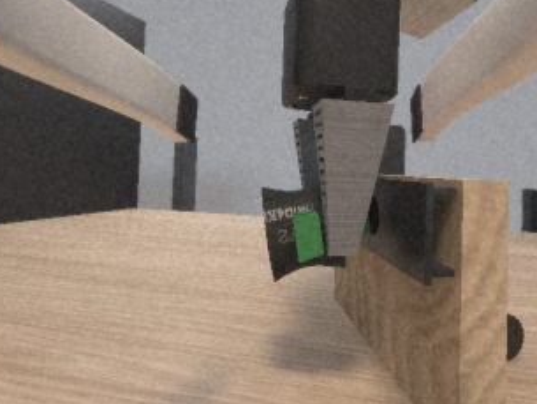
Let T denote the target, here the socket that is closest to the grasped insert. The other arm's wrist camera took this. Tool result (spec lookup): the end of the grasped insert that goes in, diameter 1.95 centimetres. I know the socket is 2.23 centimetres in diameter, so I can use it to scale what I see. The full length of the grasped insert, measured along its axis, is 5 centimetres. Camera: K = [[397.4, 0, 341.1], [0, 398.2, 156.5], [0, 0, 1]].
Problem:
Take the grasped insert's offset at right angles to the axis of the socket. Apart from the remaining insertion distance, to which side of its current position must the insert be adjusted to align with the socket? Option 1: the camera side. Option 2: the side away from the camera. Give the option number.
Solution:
2

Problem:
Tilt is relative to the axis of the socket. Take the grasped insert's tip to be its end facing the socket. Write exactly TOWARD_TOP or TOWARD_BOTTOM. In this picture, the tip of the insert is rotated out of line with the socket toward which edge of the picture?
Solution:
TOWARD_TOP

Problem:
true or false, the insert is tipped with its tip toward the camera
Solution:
true

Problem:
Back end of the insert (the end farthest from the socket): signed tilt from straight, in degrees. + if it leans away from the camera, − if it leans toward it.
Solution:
7.7°
